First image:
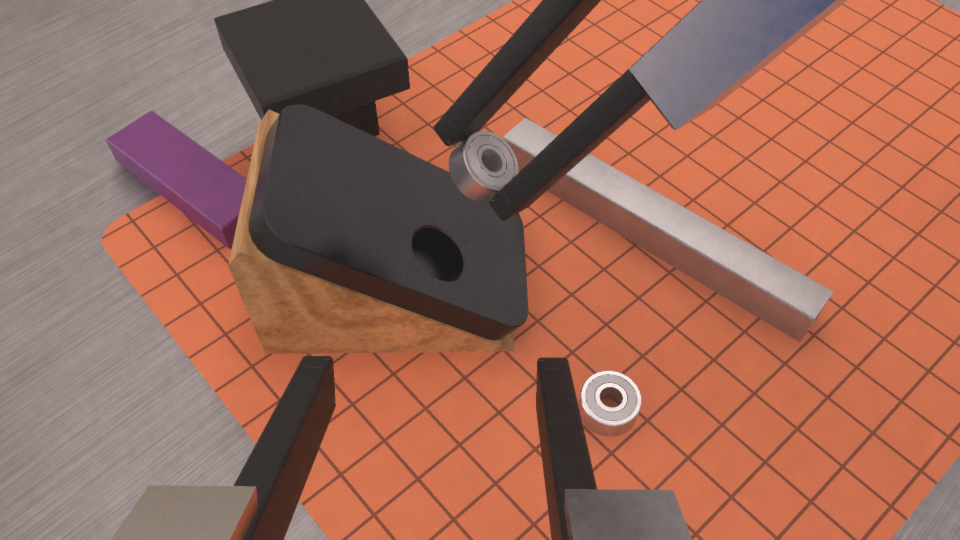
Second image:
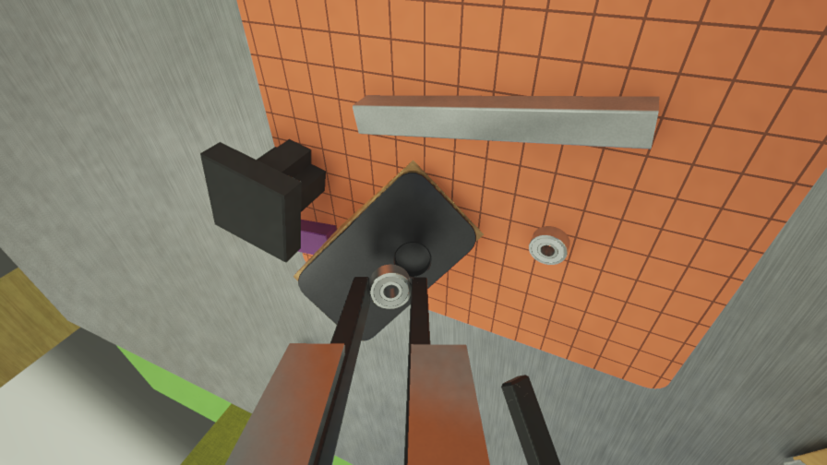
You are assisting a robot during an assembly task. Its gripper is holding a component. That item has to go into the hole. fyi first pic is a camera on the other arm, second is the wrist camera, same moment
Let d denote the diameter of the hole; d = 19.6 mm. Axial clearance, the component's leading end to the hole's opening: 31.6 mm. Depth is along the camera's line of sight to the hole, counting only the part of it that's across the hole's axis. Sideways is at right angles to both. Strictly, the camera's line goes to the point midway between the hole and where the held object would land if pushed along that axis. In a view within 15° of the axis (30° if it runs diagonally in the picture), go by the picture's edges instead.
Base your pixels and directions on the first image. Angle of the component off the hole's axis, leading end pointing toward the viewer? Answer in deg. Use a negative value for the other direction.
-11

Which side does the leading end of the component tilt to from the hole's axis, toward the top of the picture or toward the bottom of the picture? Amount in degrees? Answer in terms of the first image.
6° up
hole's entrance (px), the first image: (439, 253)
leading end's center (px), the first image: (476, 172)
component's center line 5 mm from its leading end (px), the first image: (485, 165)
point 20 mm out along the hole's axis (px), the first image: (475, 220)
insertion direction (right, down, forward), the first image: [-0.58, 0.48, 0.65]
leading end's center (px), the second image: (389, 282)
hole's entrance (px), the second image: (412, 260)
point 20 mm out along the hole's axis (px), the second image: (412, 272)
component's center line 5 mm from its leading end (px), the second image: (390, 287)
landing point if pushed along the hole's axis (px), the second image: (393, 261)
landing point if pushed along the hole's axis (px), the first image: (419, 227)
